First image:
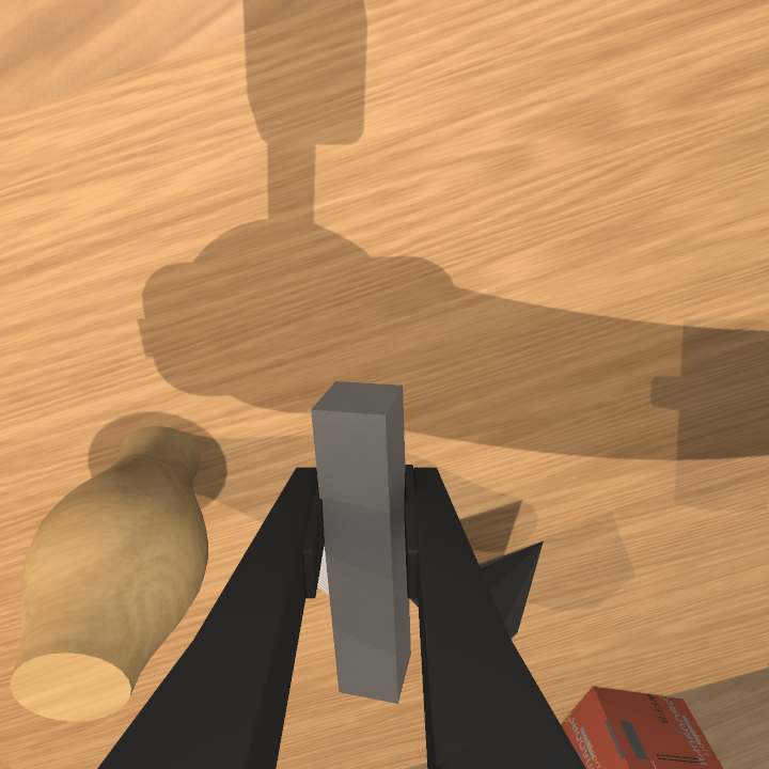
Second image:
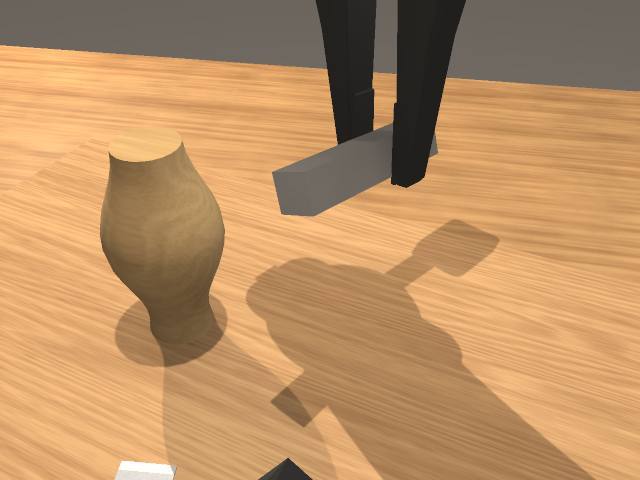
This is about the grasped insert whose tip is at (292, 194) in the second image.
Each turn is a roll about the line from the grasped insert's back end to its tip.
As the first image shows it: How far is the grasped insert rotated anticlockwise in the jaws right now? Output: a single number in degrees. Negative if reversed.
-14

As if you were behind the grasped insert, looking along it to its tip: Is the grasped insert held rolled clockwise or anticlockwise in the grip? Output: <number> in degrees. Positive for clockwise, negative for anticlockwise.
14

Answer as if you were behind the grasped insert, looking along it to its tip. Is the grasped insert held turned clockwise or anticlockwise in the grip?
Clockwise

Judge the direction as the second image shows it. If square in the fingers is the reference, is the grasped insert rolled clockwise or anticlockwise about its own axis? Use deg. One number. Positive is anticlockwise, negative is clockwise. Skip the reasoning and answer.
14
